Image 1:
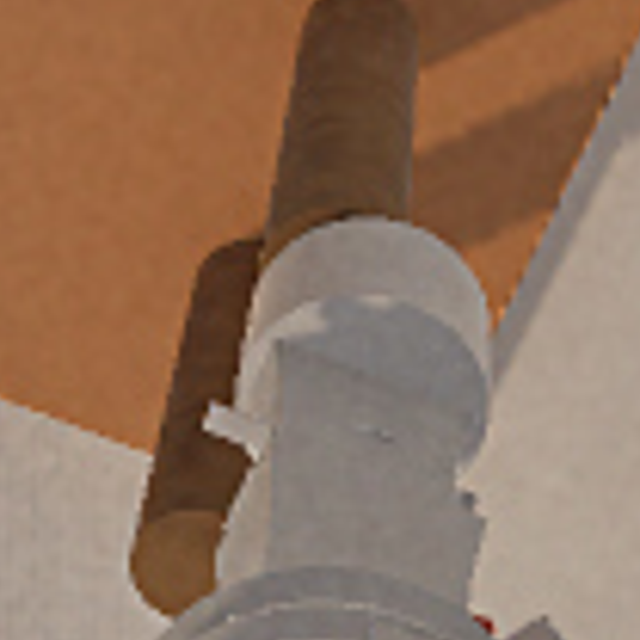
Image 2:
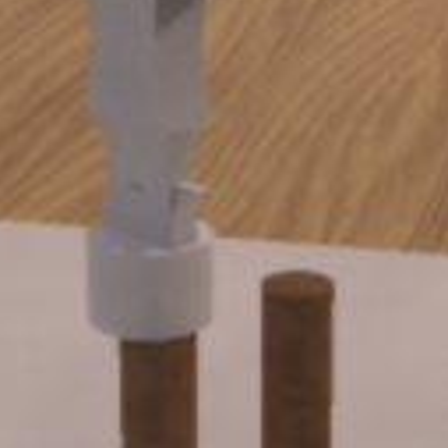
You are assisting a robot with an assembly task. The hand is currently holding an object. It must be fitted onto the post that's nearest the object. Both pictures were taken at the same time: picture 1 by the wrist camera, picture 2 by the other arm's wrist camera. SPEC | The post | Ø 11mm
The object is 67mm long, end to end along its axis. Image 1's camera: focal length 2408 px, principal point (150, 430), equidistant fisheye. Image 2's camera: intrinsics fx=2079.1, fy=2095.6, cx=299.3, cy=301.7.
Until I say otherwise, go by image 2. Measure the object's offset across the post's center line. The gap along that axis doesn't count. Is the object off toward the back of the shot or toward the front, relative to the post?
Toward the back
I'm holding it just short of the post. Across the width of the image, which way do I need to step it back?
To the right.
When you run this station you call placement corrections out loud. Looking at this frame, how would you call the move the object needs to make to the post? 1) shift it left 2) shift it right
2
